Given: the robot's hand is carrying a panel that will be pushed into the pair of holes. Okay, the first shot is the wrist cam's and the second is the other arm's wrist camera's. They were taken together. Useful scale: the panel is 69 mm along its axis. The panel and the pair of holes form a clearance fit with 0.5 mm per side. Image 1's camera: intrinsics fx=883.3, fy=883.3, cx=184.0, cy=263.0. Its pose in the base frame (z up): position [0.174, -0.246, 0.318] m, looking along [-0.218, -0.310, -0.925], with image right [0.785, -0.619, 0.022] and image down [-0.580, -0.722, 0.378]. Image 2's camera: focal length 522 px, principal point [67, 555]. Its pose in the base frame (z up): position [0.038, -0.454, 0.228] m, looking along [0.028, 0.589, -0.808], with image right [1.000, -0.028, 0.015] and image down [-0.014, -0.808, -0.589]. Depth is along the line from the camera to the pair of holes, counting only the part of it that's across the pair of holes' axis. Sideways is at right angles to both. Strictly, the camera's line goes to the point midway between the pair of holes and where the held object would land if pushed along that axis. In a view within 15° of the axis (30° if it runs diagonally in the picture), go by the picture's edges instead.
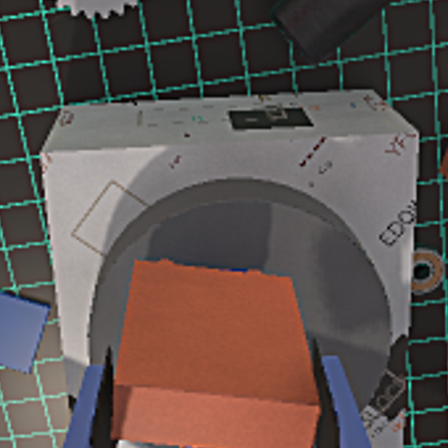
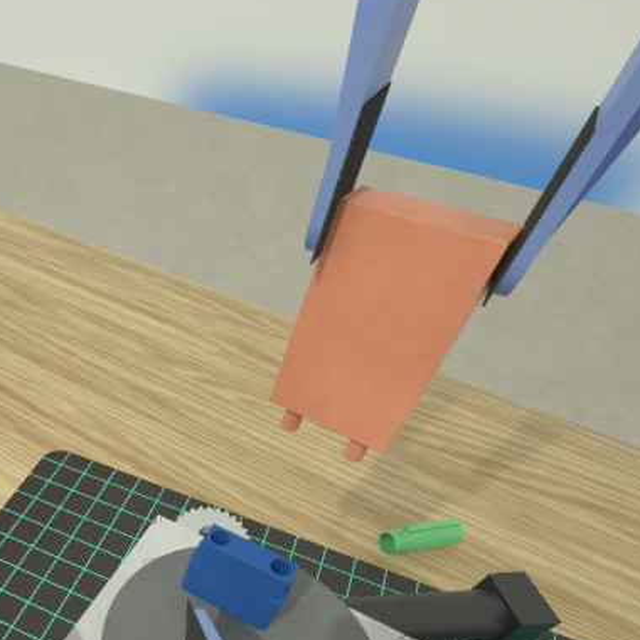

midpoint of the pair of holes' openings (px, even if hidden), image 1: [199, 331]
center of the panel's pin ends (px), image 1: [209, 274]
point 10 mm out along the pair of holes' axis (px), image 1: [200, 346]
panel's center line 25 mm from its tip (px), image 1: [210, 317]
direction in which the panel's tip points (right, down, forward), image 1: [0.01, -0.38, 0.92]
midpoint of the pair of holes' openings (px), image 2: [250, 552]
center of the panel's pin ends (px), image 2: [319, 441]
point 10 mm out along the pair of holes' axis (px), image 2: [258, 535]
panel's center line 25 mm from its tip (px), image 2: [350, 376]
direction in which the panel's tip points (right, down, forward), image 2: [0.02, 0.60, 0.80]
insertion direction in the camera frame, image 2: [-0.01, 0.59, 0.81]
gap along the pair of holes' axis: 30.1 mm
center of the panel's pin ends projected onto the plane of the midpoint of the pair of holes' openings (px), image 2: [287, 501]
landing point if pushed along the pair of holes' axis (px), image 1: [204, 233]
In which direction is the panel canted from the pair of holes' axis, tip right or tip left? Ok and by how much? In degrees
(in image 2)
2 degrees right
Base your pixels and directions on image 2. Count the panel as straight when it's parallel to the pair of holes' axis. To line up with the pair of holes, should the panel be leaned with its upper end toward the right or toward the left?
Its upper end should be leaned toward the right.
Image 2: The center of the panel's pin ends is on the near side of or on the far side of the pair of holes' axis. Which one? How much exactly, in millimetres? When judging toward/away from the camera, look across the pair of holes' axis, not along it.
30.9 mm to the far side
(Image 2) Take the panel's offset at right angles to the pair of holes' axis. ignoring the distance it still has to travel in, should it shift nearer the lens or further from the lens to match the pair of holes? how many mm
nearer the lens, 30.9 mm
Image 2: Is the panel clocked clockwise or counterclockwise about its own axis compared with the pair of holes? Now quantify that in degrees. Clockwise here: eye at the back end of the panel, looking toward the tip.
9 degrees clockwise
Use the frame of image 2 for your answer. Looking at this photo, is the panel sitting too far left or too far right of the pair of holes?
It's sitting too far right.
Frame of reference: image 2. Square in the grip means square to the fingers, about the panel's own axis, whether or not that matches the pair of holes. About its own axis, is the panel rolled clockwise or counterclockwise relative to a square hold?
clockwise
